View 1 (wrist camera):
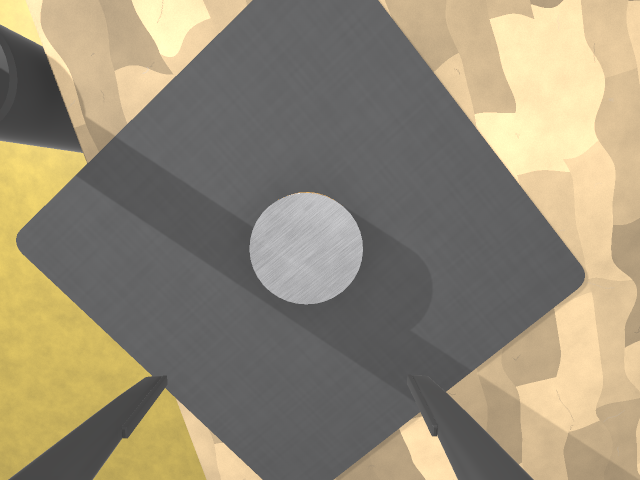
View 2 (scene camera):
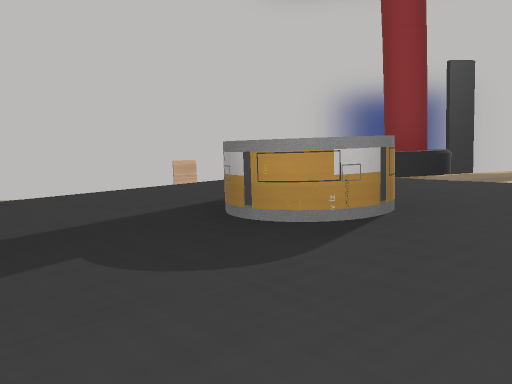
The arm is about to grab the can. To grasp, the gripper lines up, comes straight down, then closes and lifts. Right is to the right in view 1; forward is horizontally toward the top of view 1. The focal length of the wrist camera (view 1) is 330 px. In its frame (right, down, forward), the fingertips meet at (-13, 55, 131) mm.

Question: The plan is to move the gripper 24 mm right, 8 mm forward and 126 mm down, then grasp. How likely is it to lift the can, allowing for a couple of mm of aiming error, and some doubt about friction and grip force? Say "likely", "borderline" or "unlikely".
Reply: unlikely

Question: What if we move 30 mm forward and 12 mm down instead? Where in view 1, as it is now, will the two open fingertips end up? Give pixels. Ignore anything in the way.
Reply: (174, 296) and (402, 297)

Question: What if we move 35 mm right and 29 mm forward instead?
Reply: (253, 309) and (498, 309)
